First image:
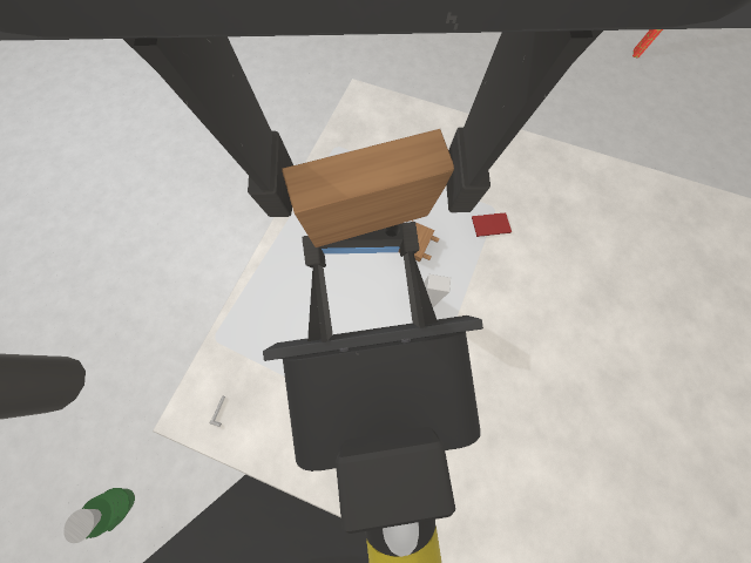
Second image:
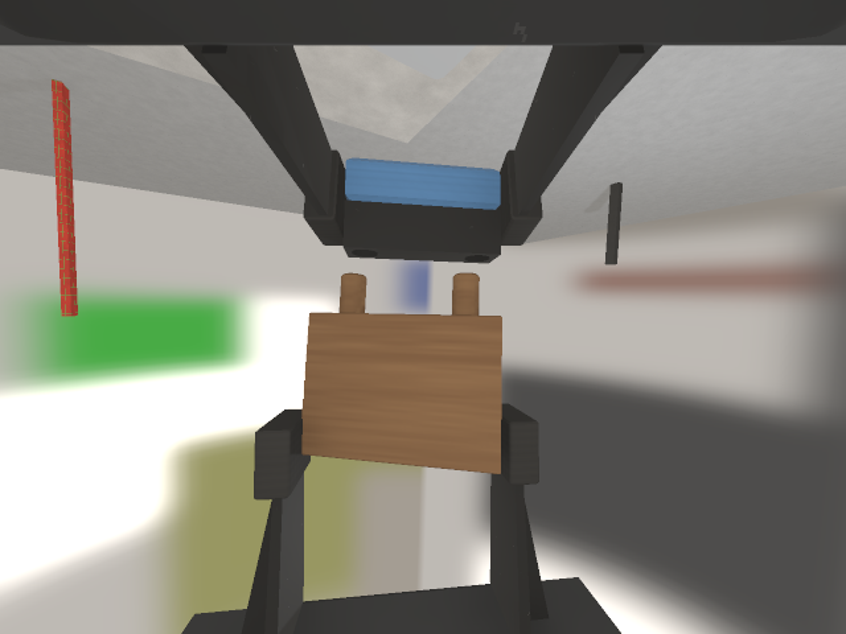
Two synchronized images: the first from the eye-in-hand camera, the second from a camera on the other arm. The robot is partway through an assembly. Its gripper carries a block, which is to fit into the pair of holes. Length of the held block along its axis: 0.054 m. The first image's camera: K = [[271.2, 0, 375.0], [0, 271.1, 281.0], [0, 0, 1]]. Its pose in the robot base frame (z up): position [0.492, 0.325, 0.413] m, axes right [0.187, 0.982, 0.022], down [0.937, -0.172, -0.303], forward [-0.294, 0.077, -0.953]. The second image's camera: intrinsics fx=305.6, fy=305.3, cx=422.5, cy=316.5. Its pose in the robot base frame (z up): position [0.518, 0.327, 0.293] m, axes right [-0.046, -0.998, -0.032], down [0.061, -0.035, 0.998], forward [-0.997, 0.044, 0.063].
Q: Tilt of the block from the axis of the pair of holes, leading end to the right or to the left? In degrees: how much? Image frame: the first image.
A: 1 deg left

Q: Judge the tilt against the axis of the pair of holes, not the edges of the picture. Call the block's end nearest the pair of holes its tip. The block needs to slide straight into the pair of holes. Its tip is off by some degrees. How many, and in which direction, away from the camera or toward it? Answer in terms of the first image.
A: 2 degrees, away from the camera.

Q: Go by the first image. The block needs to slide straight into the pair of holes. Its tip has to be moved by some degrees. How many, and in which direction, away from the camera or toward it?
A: 2 degrees, toward the camera.

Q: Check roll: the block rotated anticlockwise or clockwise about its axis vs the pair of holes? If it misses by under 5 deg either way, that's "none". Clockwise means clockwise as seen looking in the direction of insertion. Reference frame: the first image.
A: anticlockwise

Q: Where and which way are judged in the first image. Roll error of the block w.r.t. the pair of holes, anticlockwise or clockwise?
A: anticlockwise

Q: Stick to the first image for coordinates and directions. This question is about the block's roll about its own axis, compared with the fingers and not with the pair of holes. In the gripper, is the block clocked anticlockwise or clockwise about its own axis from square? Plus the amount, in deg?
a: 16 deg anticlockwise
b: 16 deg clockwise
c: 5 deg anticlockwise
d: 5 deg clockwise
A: a

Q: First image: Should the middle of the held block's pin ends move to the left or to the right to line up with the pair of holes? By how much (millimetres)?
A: 4.2 mm left

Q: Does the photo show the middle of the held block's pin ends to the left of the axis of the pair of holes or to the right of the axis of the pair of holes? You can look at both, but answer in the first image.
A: right

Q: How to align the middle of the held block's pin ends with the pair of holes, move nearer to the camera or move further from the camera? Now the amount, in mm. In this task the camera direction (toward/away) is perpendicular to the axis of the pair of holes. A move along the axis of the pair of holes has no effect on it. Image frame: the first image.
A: 0.4 mm further

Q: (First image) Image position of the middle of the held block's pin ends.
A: (367, 225)

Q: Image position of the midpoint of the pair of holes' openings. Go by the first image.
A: (359, 229)

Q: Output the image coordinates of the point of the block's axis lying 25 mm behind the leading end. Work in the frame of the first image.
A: (368, 205)

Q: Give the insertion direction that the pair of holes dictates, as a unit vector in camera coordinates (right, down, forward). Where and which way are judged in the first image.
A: [-0.02, 0.18, 0.98]

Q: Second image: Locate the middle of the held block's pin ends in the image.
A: (408, 275)

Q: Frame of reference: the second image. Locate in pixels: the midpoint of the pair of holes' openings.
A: (422, 256)

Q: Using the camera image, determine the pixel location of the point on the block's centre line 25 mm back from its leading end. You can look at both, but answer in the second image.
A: (405, 356)

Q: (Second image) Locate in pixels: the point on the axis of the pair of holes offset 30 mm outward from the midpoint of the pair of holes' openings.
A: (420, 351)

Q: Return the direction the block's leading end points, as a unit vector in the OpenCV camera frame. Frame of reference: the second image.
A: [0.04, -0.99, 0.10]

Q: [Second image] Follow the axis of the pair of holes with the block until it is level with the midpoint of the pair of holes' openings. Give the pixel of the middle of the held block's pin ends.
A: (408, 255)

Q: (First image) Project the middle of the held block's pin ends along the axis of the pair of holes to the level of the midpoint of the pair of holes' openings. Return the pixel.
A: (367, 230)
